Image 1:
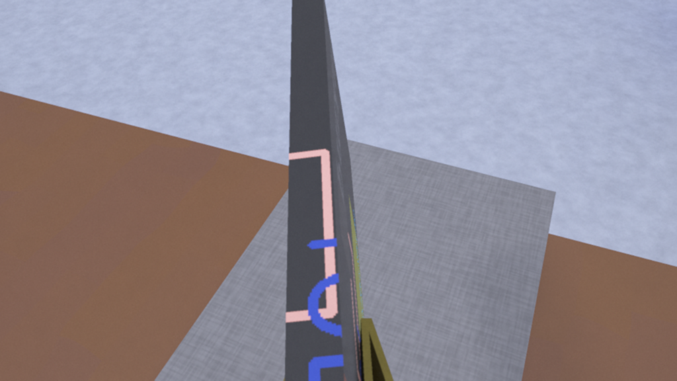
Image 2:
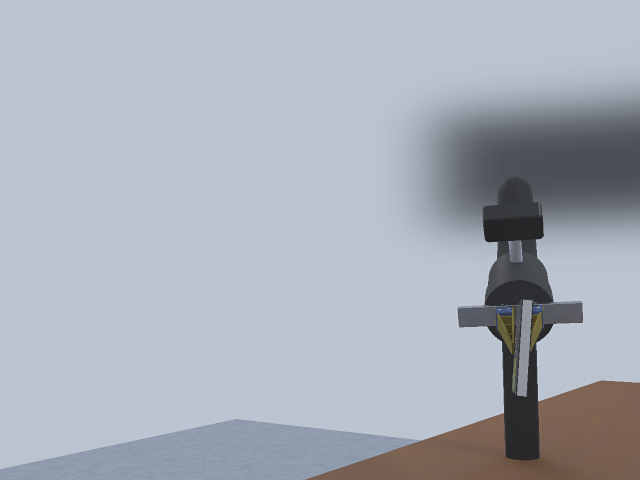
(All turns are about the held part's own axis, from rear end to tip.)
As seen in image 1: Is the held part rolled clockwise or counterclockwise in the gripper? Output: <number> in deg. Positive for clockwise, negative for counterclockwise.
-7.2
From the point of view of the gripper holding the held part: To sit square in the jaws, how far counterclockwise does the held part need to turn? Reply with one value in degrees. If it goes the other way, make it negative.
-7.2
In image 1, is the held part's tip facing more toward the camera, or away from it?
Away
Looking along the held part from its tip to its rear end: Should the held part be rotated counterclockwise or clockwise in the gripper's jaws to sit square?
Counterclockwise
